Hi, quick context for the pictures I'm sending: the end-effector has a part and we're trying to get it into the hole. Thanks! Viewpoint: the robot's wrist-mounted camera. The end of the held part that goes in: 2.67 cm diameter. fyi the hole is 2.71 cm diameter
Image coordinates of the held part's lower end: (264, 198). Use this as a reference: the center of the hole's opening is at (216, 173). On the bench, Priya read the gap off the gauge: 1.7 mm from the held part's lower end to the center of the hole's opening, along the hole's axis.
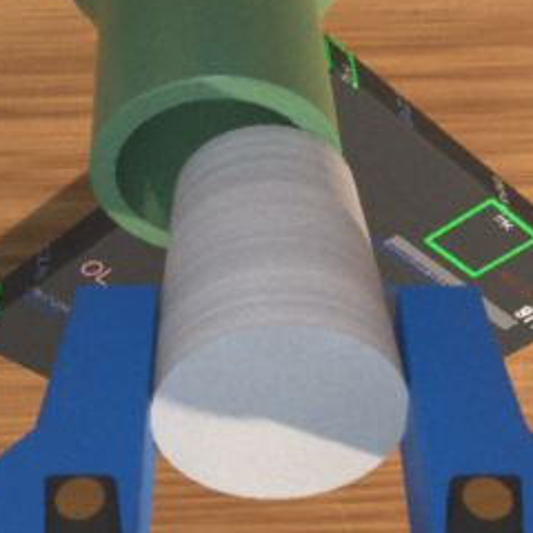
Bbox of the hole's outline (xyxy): [114, 98, 316, 240]
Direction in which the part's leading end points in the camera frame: [-0.04, -0.58, 0.82]
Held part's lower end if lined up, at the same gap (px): (217, 182)
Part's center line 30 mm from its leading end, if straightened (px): (281, 387)
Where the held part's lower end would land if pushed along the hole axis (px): (263, 188)
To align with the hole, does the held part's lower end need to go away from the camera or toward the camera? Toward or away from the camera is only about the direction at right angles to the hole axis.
Toward
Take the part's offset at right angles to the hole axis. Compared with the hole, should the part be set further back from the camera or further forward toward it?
Further forward
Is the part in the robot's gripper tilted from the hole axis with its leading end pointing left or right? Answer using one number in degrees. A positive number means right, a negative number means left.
+1
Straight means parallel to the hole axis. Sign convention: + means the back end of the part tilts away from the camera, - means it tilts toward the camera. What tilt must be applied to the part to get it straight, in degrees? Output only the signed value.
+7
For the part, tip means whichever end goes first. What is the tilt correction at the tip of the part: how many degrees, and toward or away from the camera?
7° toward the camera
